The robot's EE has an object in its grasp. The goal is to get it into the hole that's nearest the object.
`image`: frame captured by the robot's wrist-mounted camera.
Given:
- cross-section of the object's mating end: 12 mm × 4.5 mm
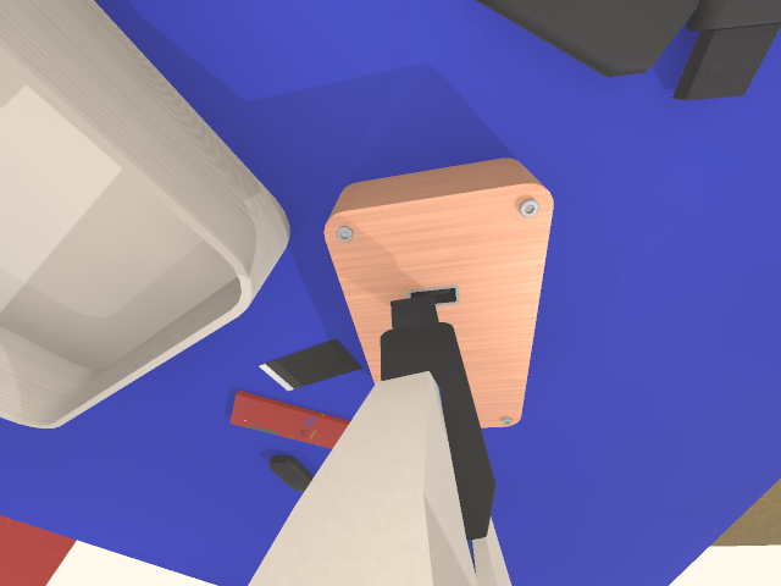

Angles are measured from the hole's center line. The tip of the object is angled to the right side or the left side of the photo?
It is angled to the left side.
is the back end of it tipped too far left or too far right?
right
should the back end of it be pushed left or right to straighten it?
left
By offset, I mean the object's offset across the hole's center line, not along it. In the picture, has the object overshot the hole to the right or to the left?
It has overshot to the left.
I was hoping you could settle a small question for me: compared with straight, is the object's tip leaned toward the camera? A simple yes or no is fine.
Yes
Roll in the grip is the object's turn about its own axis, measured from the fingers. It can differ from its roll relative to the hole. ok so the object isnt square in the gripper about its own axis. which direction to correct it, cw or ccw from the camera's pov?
ccw
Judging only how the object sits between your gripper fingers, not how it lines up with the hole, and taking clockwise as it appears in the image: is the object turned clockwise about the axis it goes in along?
Yes
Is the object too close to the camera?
No.
